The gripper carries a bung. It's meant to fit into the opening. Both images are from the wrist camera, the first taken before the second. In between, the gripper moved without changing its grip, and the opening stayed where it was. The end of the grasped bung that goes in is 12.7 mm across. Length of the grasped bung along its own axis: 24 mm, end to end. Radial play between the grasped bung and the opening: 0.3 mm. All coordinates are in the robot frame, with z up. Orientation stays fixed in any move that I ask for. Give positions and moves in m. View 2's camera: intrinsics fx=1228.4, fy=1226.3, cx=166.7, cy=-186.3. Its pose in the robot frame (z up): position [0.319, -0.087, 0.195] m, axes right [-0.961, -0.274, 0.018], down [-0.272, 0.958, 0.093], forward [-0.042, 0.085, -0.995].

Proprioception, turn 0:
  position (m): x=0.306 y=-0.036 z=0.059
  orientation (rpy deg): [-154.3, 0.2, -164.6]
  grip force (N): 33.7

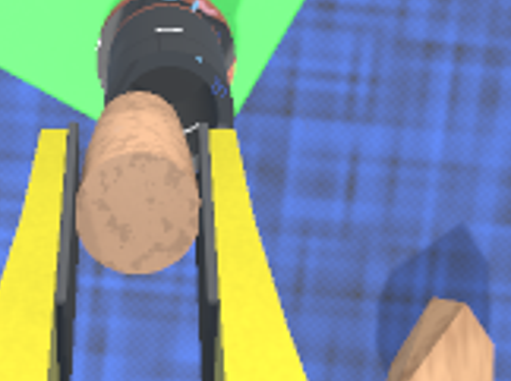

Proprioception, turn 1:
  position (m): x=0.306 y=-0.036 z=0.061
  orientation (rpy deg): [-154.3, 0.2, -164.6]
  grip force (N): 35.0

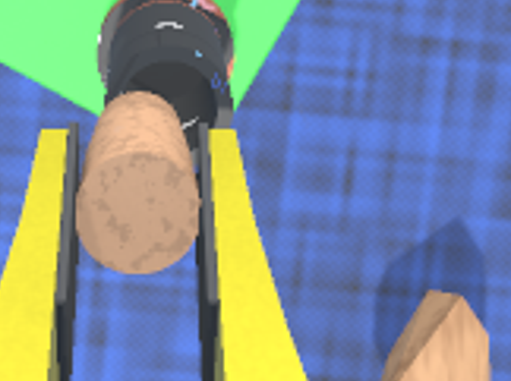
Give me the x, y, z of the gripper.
x=0.306 y=-0.036 z=0.061
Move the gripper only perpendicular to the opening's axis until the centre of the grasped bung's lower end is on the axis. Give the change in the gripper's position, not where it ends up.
x=-0.004 y=0.000 z=0.000
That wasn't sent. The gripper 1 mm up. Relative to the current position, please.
x=0.000 y=0.000 z=0.001
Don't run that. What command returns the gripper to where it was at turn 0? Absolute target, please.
x=0.306 y=-0.036 z=0.059
